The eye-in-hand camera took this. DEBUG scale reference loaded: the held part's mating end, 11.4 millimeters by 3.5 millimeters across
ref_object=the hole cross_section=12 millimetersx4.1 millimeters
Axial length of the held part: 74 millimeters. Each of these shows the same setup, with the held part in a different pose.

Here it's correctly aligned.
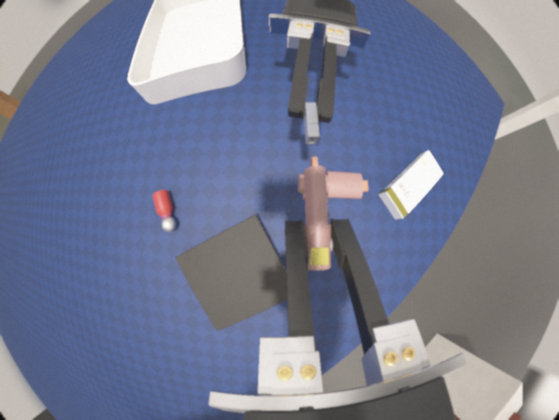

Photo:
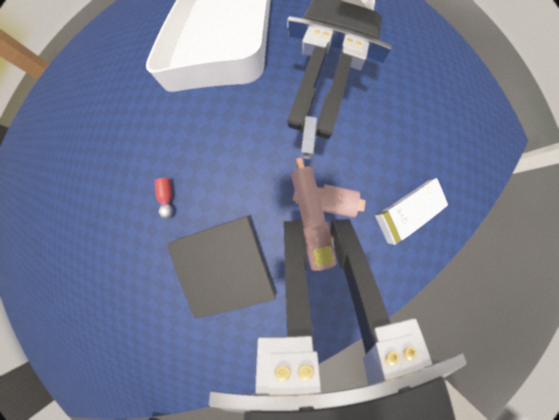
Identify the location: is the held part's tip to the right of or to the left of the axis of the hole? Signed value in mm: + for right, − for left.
-5.2
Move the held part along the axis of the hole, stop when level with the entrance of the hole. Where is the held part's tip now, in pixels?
(299, 153)

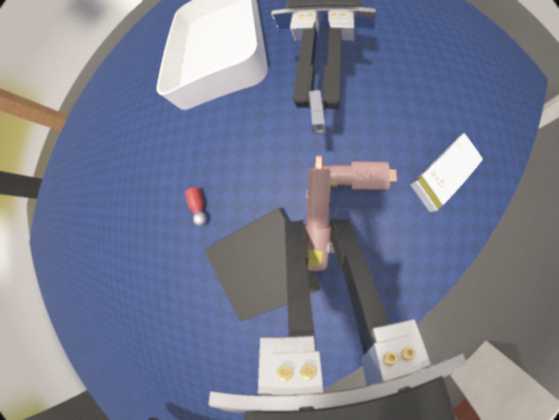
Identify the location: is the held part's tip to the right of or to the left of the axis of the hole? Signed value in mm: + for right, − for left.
-1.2
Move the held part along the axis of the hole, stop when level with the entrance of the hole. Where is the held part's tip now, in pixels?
(317, 128)

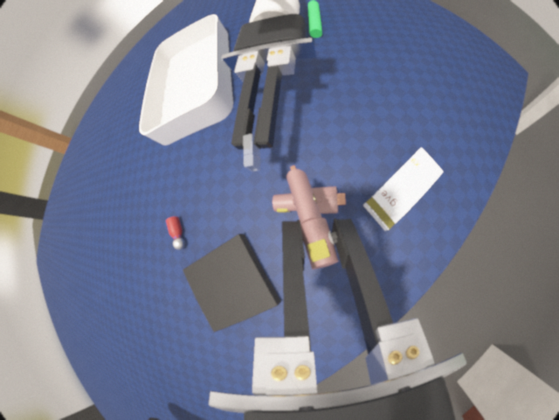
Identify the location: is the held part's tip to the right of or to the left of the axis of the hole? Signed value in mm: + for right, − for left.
+32.4
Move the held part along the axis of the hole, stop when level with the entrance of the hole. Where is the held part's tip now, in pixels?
(293, 162)

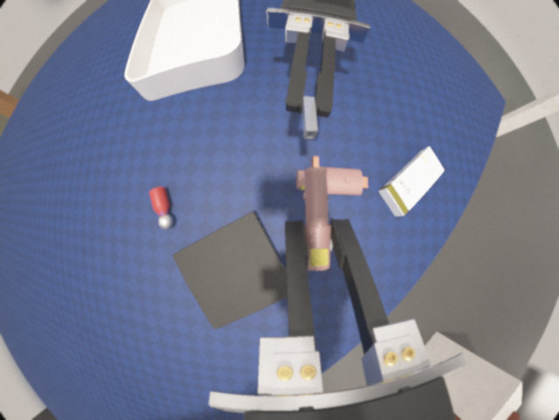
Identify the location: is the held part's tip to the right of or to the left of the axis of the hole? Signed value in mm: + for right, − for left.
+1.7
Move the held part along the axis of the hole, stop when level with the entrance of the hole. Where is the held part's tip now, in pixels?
(313, 135)
